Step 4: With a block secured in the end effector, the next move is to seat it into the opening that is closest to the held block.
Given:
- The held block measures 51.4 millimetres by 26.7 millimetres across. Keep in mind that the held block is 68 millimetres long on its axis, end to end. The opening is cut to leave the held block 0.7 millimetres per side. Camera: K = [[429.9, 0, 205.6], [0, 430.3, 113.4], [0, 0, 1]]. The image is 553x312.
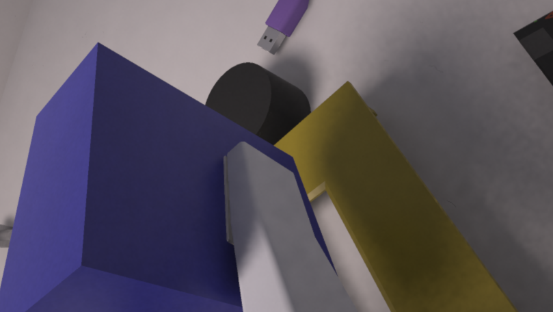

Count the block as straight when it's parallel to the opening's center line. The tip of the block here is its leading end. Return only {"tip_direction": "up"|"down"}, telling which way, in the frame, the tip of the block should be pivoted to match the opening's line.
{"tip_direction": "up"}

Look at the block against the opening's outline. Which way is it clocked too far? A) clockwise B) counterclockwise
A

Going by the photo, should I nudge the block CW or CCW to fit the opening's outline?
Nudge it 2° CCW.

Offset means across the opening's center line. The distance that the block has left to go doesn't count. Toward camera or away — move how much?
10.0 mm away from the camera.

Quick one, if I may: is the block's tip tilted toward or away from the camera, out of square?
Toward

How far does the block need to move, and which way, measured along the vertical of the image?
3.7 mm toward the bottom
